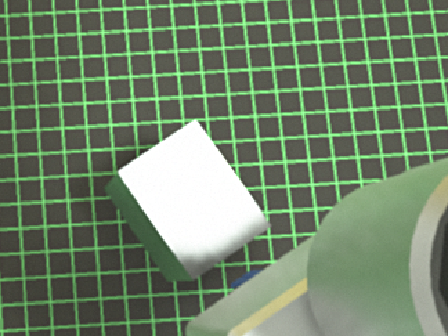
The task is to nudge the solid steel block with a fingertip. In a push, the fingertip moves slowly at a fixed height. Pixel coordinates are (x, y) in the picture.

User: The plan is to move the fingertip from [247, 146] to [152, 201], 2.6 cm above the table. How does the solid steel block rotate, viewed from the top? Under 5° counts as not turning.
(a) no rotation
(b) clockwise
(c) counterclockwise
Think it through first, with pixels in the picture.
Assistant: In the picture, it goes mostly left.
The center of mass is at [180, 205].
The push's line passes above the center of mass.
Pushing left, above the center of mass, turns it counterclockwise.
Answer: c
